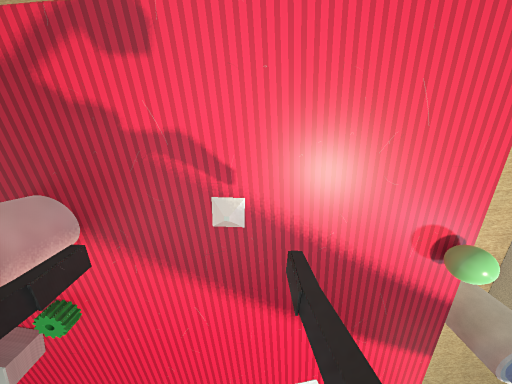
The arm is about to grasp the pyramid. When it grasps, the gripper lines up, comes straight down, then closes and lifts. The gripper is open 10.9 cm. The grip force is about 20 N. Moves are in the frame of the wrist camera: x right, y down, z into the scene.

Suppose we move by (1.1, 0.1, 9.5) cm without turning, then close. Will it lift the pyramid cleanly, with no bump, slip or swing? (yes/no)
no

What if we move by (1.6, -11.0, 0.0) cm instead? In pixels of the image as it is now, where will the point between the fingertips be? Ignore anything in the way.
(217, 59)

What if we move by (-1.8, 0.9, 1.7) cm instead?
(170, 263)

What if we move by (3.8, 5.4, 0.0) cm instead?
(257, 354)

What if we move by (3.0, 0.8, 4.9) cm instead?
(246, 247)
